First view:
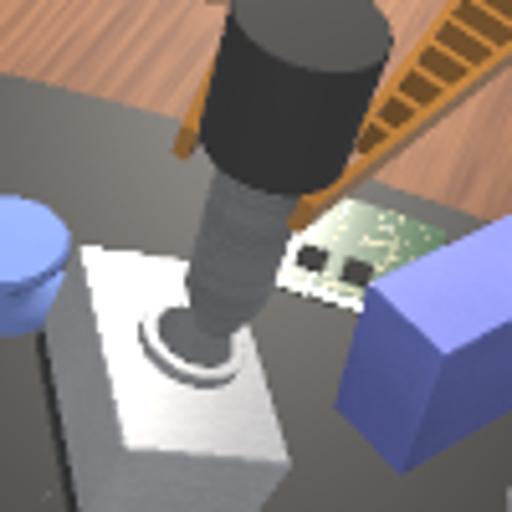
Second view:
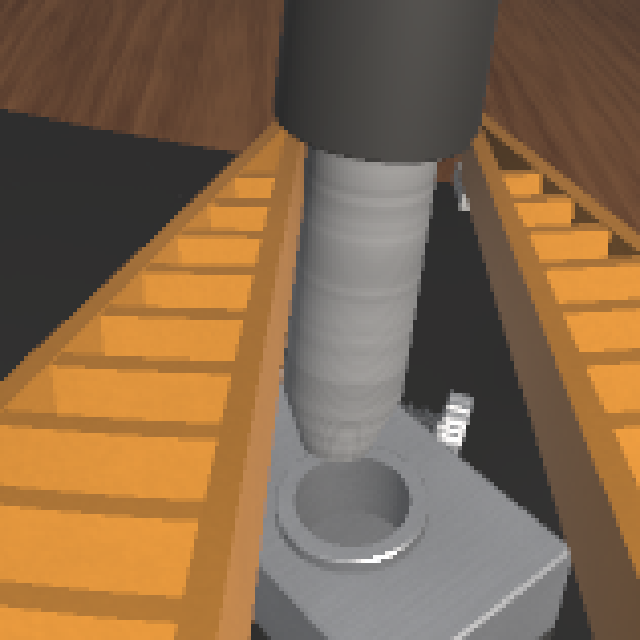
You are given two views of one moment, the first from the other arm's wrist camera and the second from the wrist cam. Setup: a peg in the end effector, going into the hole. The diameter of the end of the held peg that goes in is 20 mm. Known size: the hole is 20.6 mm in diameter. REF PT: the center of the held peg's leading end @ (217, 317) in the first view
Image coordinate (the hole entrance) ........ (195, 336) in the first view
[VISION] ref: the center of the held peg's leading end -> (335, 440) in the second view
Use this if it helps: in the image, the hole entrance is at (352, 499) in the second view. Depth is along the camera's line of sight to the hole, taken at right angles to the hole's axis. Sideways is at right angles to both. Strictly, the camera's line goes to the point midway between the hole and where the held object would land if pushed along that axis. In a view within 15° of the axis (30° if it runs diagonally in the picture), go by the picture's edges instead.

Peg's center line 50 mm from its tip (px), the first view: (262, 176)
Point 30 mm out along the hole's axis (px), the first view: (244, 252)
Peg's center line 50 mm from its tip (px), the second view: (368, 185)
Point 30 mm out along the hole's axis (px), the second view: (349, 394)
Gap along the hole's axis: 12.6 mm
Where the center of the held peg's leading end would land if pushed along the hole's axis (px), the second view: (337, 481)
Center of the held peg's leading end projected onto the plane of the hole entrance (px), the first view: (197, 351)
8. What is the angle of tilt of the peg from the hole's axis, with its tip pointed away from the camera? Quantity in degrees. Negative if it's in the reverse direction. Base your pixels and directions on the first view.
12
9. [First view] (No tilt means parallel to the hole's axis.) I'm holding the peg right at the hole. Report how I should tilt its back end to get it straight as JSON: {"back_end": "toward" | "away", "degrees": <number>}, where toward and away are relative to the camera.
{"back_end": "away", "degrees": 12}
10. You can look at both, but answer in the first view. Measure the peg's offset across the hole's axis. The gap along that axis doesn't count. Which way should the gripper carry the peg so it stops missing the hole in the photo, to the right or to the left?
It should carry it to the left.
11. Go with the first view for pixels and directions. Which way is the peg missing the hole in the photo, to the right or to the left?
It's missing it to the right.
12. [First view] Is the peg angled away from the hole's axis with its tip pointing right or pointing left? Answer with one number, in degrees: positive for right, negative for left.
8
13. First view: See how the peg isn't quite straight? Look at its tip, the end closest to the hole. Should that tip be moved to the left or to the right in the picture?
Left
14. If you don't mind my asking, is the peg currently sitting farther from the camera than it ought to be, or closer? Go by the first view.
closer
